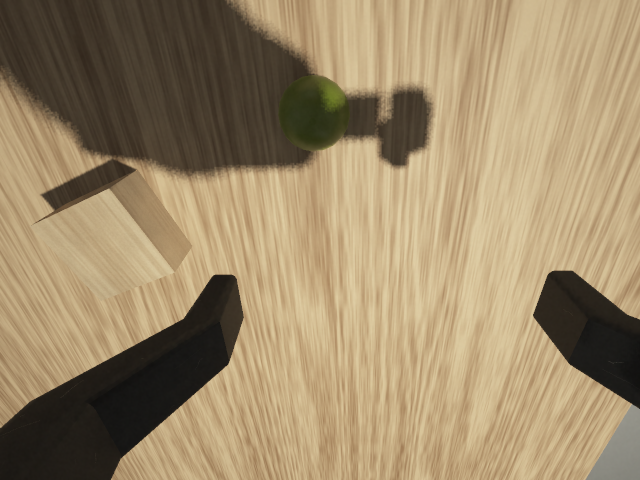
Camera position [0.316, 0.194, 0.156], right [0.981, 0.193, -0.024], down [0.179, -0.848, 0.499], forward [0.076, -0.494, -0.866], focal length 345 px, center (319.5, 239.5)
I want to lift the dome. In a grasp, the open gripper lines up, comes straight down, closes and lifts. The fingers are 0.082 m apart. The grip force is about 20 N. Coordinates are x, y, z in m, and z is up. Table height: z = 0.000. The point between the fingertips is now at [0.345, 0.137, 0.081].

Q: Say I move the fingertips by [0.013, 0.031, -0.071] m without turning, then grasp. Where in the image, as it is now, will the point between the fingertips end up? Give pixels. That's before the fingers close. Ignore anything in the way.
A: [414, 133]

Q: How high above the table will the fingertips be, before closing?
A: 0.011 m

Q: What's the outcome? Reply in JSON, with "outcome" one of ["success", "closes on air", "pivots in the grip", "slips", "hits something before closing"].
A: {"outcome": "hits something before closing"}

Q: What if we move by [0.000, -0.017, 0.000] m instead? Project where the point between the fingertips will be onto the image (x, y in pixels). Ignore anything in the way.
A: [370, 341]

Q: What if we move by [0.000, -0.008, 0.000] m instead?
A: [379, 318]
